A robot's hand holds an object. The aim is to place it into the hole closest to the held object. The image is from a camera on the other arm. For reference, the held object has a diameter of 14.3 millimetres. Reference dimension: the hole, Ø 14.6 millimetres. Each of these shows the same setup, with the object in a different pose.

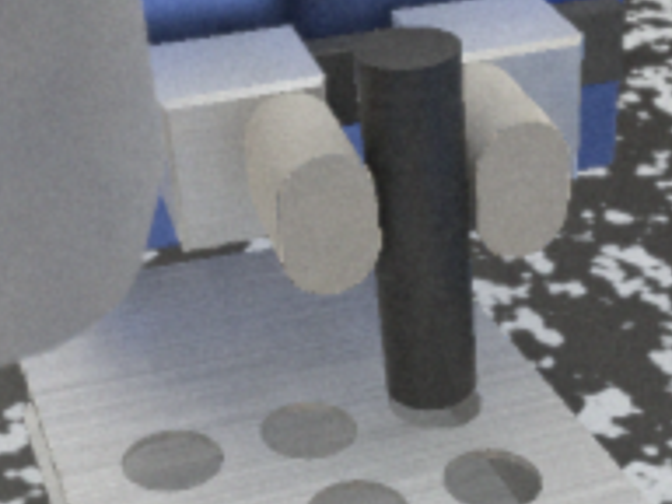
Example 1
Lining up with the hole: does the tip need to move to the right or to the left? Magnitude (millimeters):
Right, 0.7 mm

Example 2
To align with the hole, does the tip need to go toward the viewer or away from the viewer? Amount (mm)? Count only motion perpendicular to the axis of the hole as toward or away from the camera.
Toward, 2.0 mm

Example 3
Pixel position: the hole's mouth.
(435, 401)

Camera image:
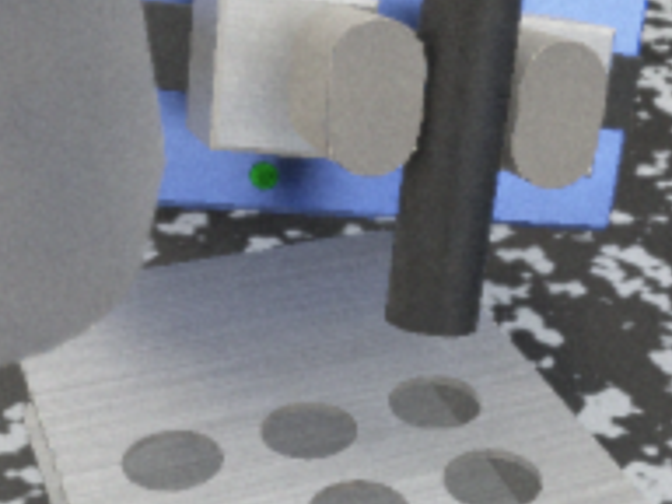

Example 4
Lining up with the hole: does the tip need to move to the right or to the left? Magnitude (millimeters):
Right, 1.2 mm

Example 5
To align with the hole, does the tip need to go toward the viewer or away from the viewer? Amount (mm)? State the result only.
Toward, 3.0 mm

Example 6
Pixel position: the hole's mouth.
(435, 401)

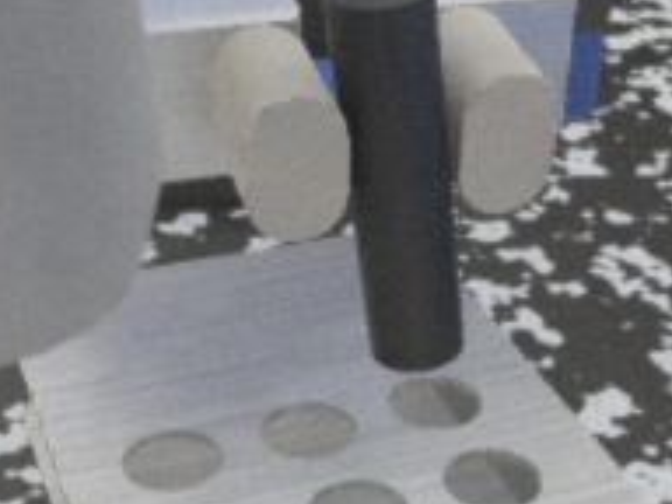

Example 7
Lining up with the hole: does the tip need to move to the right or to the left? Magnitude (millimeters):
Right, 3.1 mm

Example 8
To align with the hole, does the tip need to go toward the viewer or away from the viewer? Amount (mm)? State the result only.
Away, 0.8 mm

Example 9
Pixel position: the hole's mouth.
(435, 401)

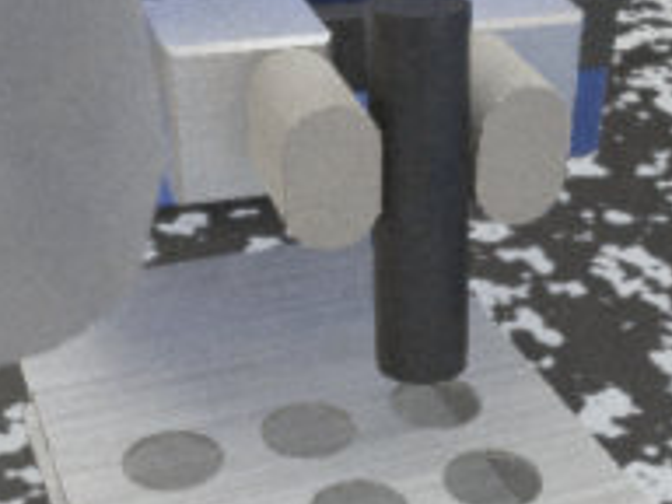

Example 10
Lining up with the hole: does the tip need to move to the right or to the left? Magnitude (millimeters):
Right, 2.4 mm

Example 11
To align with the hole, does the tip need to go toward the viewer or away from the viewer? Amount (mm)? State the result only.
Toward, 2.2 mm

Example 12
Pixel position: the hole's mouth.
(435, 401)

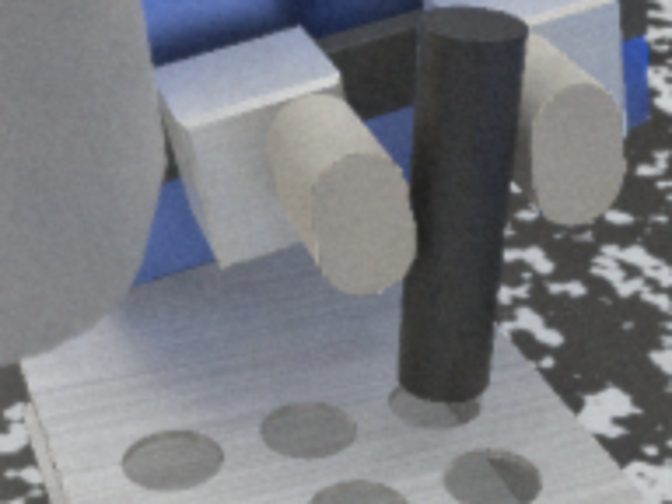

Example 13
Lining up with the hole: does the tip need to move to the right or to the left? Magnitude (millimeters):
Left, 1.0 mm

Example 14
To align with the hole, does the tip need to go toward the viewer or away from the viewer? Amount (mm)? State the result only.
Away, 1.2 mm

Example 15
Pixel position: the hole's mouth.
(435, 401)

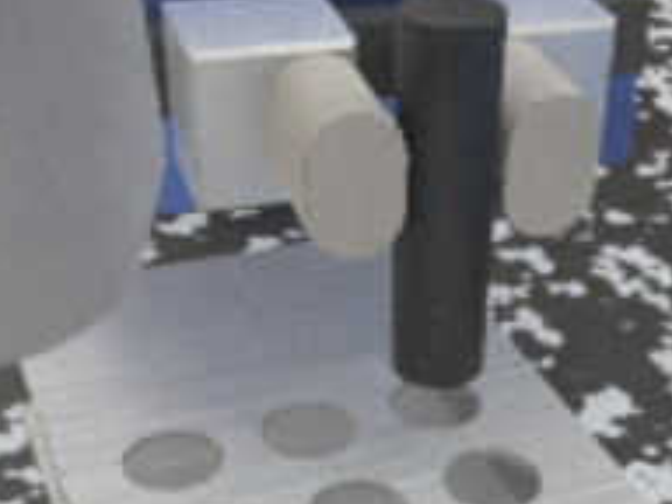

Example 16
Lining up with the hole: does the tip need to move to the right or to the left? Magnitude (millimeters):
0.0 mm

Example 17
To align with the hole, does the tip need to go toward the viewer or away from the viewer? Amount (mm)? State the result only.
0.0 mm

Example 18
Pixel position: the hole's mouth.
(435, 401)

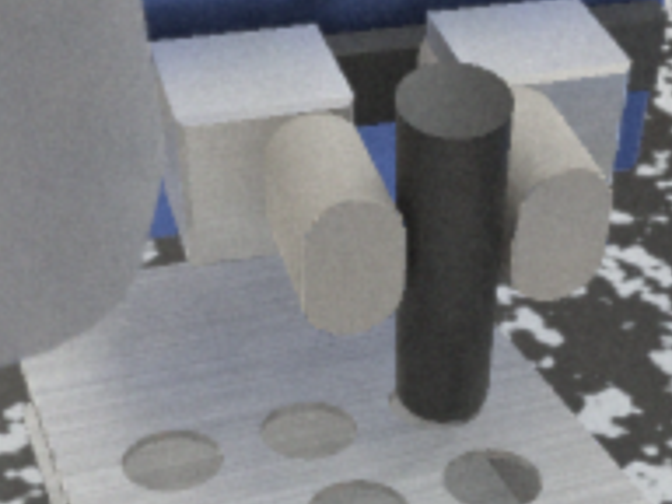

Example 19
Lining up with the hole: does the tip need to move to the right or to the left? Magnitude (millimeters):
Left, 0.9 mm

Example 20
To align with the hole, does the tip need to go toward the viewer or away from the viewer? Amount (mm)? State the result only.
Away, 2.4 mm

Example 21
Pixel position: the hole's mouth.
(435, 401)

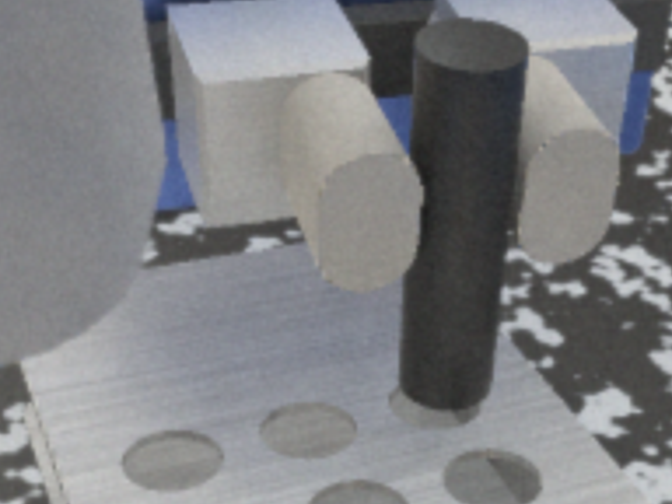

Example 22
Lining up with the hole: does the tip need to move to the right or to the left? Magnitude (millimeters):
Left, 1.3 mm

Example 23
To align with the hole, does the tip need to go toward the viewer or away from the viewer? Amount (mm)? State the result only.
Away, 3.2 mm

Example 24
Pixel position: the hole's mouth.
(435, 401)
